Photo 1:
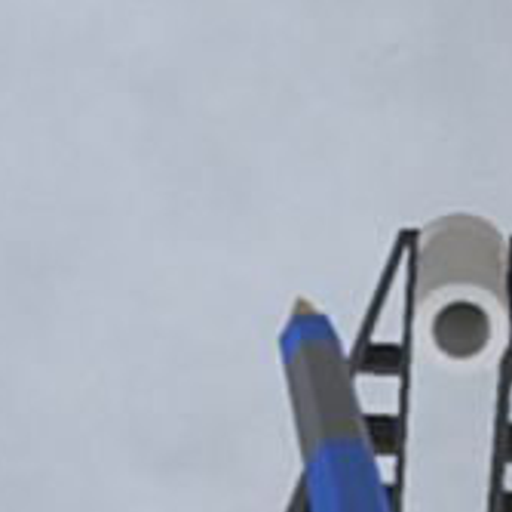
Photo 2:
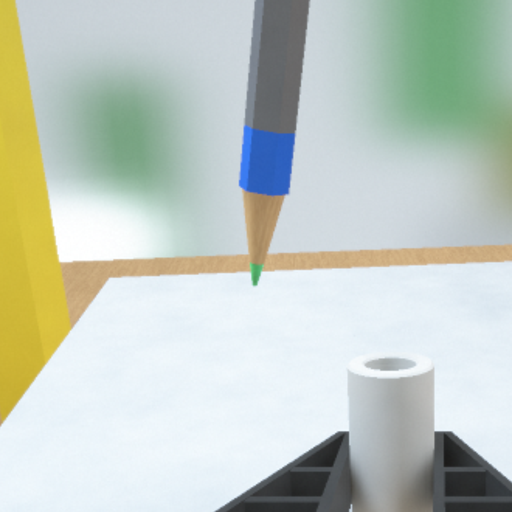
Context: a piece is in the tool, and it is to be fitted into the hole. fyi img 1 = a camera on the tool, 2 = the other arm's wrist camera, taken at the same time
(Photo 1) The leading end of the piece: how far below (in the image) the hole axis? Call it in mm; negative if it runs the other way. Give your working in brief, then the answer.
Leading end at (299, 298), hole at (461, 330)
Gap along the axis ≈ 11.6 mm
Pushed straight in, it lands at (306, 278)
Its miss has a component of 52.2 px up in the image
Scale that way ≈ 6.72 px/mm
Offset = 52.2 / 6.72 = 7.8 mm
So: -7.8
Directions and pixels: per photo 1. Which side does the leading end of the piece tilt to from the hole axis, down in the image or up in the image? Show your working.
Leading end at (299, 298)
50 mm back along its center line: (335, 445)
If it were straight, that would be at (259, 412)
The difference has a component of 35.3 px down in the image
At about 8.67 px/mm, that's 35.3 / 8.67 = 4.1 mm
Its tail end leans asin(4.1 / 50) = 5° that way, so its leading end points up in the image
So: Up
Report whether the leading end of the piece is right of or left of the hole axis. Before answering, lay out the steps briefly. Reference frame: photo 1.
Leading end at (299, 298), hole at (461, 330)
Gap along the axis ≈ 11.6 mm
Pushed straight in, it lands at (306, 278)
Its miss has a component of 154.7 px left
Scale that way ≈ 6.89 px/mm
Offset = 154.7 / 6.89 = 22.5 mm
So: Left
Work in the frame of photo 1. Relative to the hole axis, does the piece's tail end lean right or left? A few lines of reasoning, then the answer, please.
Leading end at (299, 298)
50 mm back along its center line: (335, 445)
If it were straight, that would be at (259, 412)
The difference has a component of 73.9 px right
At about 9.1 px/mm, that's 73.9 / 9.1 = 8.1 mm
Its tail end leans asin(8.1 / 50) = 9° that way, so its leading end points left
So: Right
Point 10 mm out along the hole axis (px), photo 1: (461, 349)
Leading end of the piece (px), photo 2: (254, 285)
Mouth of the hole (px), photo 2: (390, 362)
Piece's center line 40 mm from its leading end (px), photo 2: (279, 32)
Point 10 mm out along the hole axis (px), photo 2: (389, 302)
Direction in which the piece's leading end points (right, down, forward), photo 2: [-0.17, 0.92, 0.35]
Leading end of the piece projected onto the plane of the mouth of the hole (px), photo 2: (258, 352)
